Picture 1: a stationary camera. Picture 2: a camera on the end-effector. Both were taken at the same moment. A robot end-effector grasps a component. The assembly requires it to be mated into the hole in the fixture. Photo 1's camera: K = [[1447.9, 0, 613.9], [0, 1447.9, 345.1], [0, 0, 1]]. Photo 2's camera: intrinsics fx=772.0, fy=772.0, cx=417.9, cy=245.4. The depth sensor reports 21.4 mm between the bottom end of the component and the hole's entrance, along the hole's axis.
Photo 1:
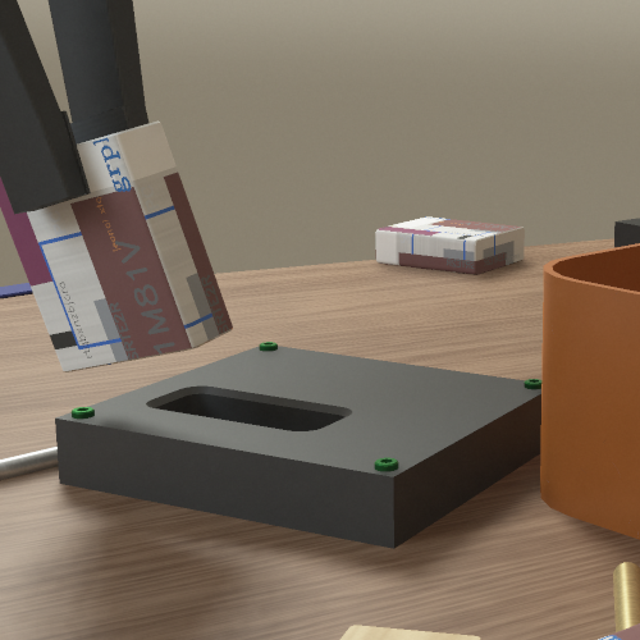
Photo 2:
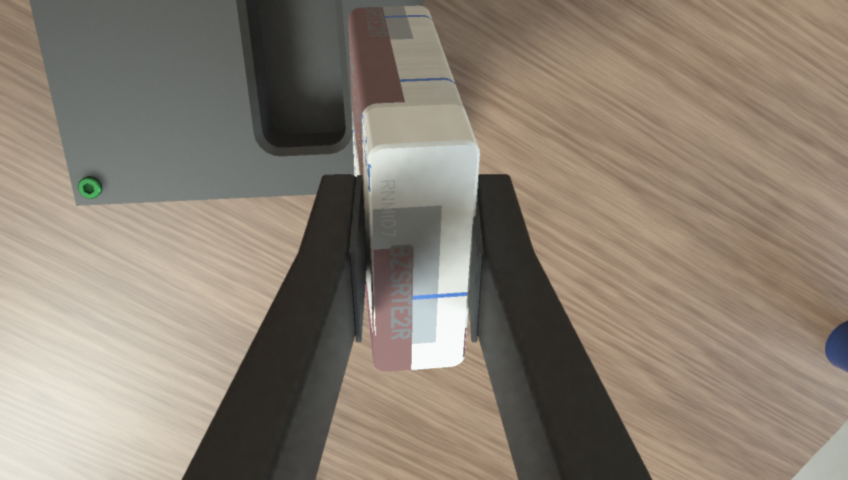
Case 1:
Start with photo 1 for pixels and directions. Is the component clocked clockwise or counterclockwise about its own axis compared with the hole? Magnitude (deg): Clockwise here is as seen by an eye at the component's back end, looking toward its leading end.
clockwise, 3 deg
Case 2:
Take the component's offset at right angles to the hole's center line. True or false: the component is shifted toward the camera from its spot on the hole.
True
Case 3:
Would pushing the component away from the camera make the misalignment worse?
No
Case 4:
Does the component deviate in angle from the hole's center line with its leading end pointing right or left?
right
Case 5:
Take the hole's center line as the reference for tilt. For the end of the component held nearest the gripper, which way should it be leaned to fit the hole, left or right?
right
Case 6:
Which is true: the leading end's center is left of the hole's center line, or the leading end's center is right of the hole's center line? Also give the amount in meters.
left, 0.028 m
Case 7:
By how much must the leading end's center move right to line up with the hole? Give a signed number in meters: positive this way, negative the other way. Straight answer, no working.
0.028
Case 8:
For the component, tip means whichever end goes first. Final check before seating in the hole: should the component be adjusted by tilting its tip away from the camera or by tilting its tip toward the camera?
It should be adjusted by tilting its tip 5° away from the camera.
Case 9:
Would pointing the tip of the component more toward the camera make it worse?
Yes
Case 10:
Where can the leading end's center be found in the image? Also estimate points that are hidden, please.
(147, 351)
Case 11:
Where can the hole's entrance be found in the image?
(248, 407)
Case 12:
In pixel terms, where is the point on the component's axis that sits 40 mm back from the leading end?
(98, 218)
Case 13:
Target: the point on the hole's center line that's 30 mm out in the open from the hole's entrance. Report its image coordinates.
(245, 311)
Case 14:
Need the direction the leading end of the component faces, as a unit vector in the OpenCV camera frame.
[0.27, 0.94, 0.23]
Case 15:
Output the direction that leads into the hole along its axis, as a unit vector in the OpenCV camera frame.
[-0.03, 0.97, 0.24]
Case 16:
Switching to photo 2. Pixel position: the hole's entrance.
(293, 41)
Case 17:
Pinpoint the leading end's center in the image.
(390, 112)
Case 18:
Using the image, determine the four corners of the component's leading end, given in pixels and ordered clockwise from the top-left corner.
(350, 9), (428, 6), (423, 198), (357, 202)
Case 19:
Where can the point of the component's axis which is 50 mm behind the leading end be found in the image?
(414, 234)
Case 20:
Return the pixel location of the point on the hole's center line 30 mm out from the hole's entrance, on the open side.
(273, 58)
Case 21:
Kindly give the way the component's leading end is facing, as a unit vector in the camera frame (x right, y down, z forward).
[-0.12, -0.61, 0.78]
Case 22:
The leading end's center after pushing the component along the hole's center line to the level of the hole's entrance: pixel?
(392, 95)
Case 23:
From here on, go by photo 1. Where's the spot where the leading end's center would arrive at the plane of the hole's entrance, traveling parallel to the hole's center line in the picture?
(151, 422)
